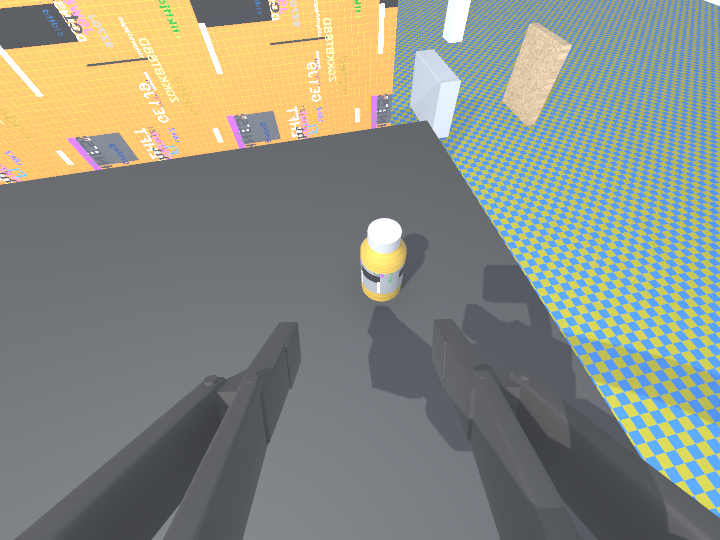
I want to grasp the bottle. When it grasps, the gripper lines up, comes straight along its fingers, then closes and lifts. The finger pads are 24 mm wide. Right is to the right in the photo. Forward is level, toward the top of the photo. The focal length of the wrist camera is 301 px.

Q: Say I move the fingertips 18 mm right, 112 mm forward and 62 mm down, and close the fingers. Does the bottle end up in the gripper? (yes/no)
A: yes

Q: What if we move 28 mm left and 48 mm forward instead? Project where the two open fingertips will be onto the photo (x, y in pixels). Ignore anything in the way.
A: [264, 270] and [378, 268]

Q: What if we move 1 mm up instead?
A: [299, 341] and [432, 338]

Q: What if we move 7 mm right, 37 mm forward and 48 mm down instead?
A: [327, 317] and [424, 315]

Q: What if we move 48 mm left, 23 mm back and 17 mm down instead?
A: [214, 393] and [345, 391]

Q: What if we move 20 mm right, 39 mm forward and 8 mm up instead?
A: [338, 273] and [460, 271]

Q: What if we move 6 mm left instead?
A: [289, 341] and [422, 339]

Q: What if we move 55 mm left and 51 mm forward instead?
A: [224, 266] and [336, 264]

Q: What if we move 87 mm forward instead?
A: [313, 224] and [416, 221]
